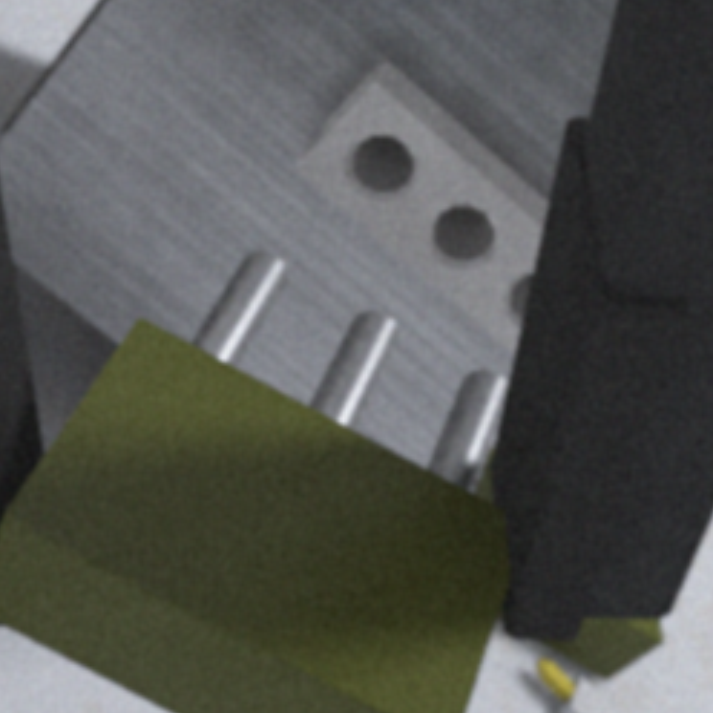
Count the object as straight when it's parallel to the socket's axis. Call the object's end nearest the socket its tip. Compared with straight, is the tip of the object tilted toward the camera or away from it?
The tip is tilted 8° toward the camera.
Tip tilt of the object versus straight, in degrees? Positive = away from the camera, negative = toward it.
-8°
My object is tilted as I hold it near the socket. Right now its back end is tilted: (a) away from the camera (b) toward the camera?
a
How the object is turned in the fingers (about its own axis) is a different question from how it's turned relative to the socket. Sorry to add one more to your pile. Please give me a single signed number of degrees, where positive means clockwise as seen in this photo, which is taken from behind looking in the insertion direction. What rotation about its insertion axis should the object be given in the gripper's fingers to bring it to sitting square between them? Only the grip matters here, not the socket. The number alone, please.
-19
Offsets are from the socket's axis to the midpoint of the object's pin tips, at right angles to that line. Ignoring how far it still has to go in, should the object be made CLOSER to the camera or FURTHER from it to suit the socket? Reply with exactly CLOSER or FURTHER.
FURTHER
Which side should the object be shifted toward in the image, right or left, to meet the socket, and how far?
Right, 6 mm
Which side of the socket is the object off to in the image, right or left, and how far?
Left, 6 mm
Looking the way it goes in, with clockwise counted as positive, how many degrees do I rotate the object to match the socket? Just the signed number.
+16
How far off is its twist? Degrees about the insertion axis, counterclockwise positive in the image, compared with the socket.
+16
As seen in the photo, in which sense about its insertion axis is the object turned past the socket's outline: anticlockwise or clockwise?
anticlockwise
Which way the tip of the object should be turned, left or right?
It should be turned to the left.
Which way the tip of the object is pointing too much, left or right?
It points too much to the right.
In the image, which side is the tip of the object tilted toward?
Right
